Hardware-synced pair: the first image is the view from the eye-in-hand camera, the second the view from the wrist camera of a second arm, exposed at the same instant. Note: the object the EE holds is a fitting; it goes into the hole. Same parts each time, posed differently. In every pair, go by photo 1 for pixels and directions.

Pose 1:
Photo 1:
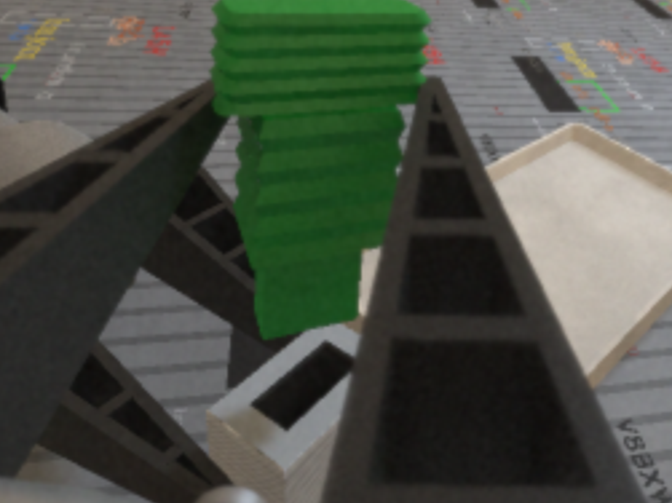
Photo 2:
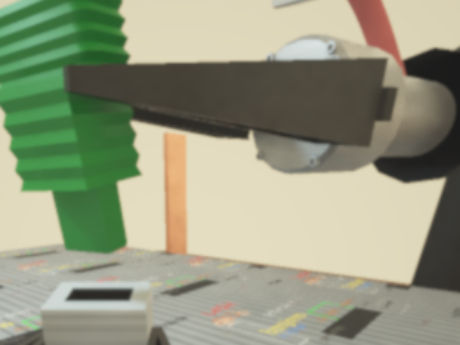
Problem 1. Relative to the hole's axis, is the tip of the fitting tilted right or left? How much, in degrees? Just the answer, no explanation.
left, 5 deg
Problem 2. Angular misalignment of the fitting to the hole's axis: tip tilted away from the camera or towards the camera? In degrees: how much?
towards, 5 deg
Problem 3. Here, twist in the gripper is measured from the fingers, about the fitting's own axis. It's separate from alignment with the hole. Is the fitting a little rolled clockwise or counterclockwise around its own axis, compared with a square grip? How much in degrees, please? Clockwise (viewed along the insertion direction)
counterclockwise, 27 deg
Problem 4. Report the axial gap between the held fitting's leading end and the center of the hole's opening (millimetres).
18 mm

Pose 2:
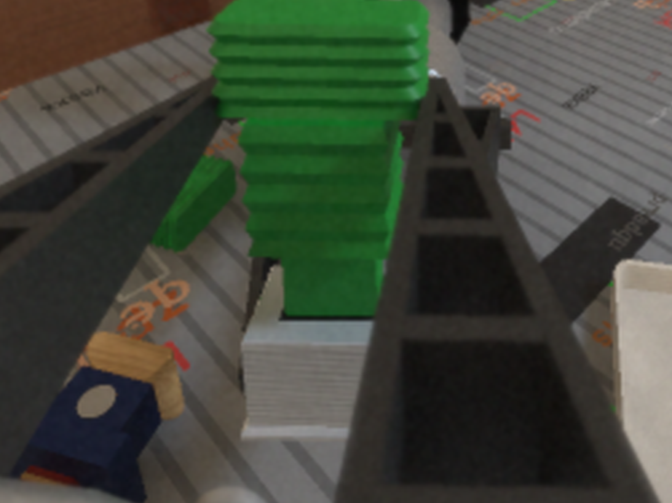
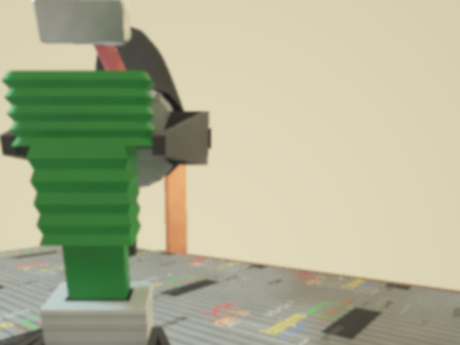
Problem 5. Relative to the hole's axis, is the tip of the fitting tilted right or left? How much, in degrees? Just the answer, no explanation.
0 deg
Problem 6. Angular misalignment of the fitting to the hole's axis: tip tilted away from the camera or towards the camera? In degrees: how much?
0 deg
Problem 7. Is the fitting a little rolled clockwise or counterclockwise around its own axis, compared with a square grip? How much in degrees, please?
0 deg
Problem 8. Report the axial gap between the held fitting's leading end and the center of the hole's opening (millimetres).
0 mm

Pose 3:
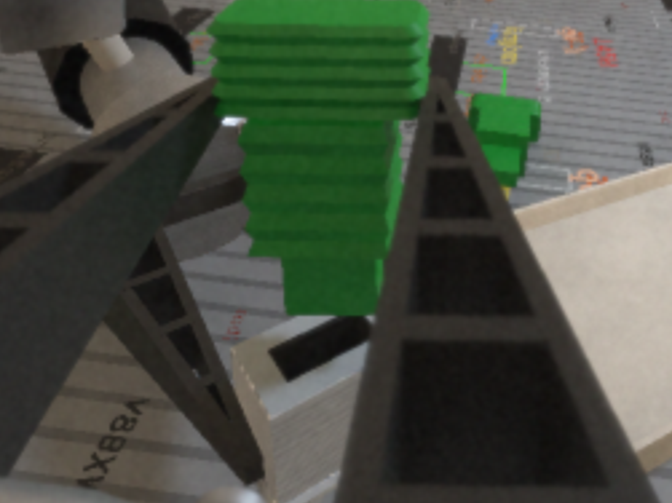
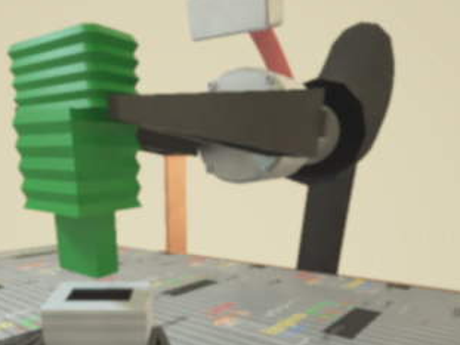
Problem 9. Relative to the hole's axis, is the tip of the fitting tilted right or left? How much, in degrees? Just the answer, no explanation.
left, 1 deg
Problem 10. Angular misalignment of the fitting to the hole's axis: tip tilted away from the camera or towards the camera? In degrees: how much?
away, 2 deg
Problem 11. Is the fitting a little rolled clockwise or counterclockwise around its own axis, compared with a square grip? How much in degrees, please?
0 deg
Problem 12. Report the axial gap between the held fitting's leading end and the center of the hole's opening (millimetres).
10 mm
